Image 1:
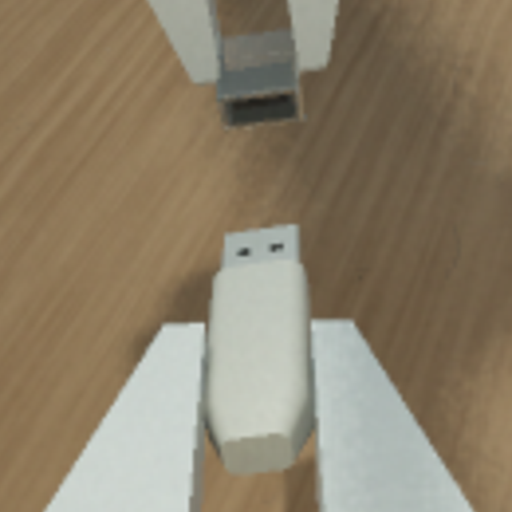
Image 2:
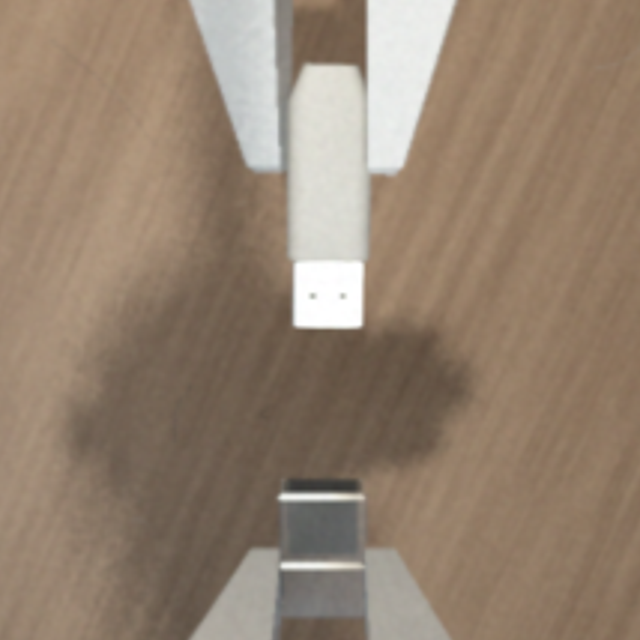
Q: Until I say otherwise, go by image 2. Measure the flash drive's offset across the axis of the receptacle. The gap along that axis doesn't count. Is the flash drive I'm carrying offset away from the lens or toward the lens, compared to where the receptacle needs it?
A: It's offset away from the lens.
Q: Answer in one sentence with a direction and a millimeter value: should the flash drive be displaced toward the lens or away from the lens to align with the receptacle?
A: It should be displaced 8 mm toward the lens.
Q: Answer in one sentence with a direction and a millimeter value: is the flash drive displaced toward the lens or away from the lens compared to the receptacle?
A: It is displaced 8 mm away from the lens.
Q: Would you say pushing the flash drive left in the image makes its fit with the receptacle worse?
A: No
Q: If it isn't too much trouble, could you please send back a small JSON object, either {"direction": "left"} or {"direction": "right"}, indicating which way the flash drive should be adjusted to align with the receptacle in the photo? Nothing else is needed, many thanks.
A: {"direction": "left"}
